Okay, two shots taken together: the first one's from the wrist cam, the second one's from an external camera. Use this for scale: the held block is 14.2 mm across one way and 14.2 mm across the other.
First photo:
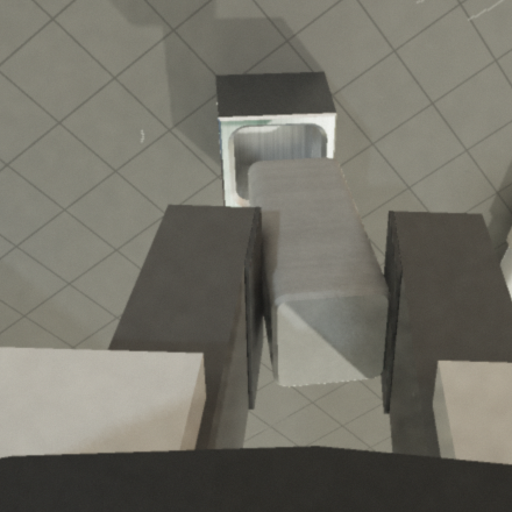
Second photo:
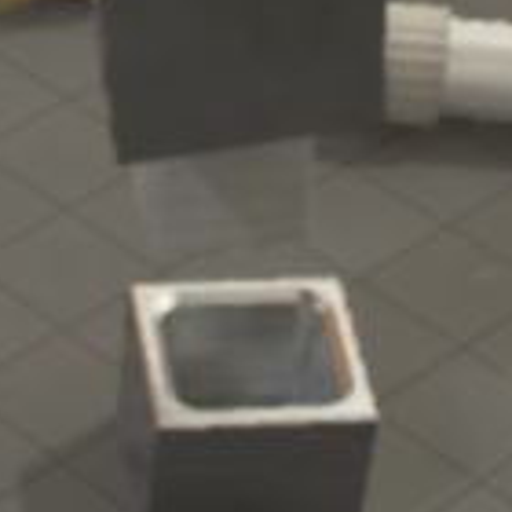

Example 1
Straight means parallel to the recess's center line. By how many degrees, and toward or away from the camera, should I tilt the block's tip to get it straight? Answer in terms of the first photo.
7 degrees, toward the camera.
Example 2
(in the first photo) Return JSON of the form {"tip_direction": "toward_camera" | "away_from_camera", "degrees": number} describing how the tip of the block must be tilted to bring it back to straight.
{"tip_direction": "toward_camera", "degrees": 7}
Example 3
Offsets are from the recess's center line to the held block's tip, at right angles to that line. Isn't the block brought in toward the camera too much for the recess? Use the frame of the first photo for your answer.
Yes
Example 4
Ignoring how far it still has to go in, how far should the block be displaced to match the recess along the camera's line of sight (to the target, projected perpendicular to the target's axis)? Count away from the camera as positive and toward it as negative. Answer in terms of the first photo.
+3.8 mm
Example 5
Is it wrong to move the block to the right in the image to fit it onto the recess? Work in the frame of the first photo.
Yes
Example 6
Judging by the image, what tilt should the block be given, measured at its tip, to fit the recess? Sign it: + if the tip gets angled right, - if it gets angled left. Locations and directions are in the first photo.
2°
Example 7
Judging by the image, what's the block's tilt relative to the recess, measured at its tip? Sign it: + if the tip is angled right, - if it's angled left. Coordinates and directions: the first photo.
-2°
